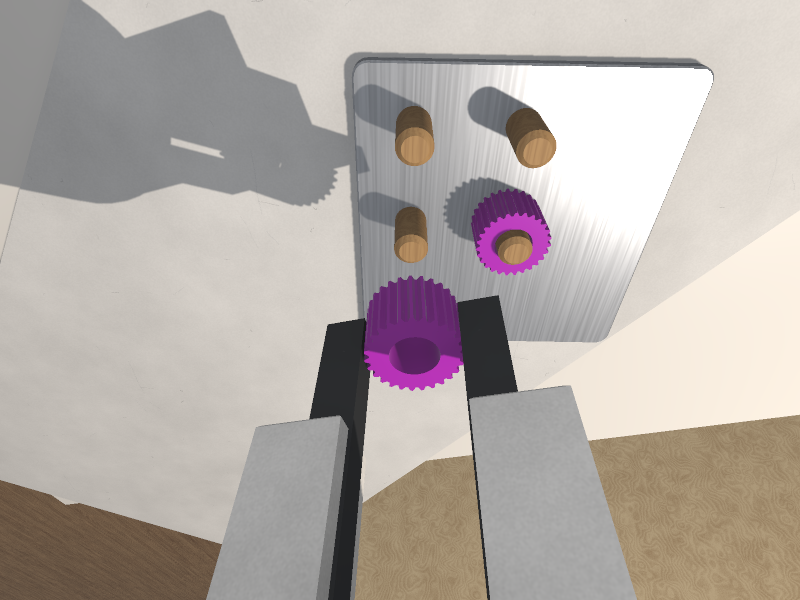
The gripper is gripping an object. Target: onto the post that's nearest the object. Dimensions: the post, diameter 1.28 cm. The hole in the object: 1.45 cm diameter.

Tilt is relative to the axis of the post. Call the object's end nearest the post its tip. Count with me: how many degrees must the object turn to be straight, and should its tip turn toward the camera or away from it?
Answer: 2 degrees, toward the camera.
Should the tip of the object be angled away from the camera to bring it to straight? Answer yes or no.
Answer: no
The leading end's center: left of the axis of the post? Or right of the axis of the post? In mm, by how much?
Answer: right, 0.3 mm
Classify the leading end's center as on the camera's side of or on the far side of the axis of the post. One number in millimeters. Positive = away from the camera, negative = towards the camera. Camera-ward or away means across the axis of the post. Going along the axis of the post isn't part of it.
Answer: -1.3
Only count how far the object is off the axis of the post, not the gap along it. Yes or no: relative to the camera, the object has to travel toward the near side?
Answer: No
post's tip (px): [411, 252]
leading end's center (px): [412, 313]
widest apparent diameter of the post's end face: 24 px
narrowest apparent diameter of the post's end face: 20 px
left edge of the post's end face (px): [399, 252]
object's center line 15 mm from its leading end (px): [414, 345]
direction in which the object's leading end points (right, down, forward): [0.00, -0.61, 0.79]
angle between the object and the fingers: 5°
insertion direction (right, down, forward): [0.01, -0.64, 0.77]
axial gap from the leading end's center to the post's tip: 36.0 mm
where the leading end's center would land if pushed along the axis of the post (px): [411, 249]
